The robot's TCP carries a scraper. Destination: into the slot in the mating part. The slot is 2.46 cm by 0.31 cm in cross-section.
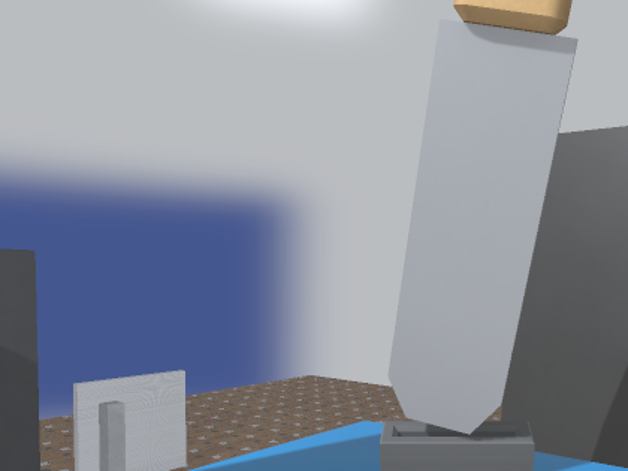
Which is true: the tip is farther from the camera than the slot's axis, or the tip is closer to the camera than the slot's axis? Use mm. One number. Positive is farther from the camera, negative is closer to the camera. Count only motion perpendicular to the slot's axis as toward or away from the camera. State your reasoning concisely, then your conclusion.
Tip at x=438, y=425, slot at x=456, y=430
Gap along the axis ≈ 2.7 mm
Pushed straight in, it lands at x=438, y=437
Its miss has a component of 6.3 px closer to the camera
Scale that way ≈ 2.38 px/mm
Offset = 6.3 / 2.38 = 2.6 mm
So: -2.6
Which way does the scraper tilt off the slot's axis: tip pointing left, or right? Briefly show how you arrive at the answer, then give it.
Tip at x=438, y=425
50 mm back along its center line: x=482, y=173
If it were straight, that would be at x=438, y=169
The difference has a component of 44.2 px right
At about 5.68 px/mm, that's 44.2 / 5.68 = 7.8 mm
Its rear end leans asin(7.8 / 50) = 9° that way, so its tip points left
So: Left
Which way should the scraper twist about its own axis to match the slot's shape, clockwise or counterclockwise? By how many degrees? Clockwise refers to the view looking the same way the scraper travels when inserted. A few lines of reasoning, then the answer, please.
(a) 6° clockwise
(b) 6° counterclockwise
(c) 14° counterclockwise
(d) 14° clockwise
Across its tip, its midline runs from x=406, y=416 to x=470, y=433
Matched to the slot, that would run from x=405, y=420 to x=470, y=429
So it's rolled about 14° clockwise
So: c
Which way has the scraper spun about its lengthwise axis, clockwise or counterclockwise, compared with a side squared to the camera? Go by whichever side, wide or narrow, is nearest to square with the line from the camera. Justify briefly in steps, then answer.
Across its tip, its midline runs from x=406, y=416 to x=470, y=433
Square to the camera, that would run from x=405, y=419 to x=470, y=430
So it's rolled about 10° clockwise
So: Clockwise
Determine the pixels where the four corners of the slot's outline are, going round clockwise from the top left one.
x=397, y=427, x=515, y=427, x=516, y=434, x=396, y=434
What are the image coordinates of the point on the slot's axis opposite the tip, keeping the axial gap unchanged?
x=456, y=419
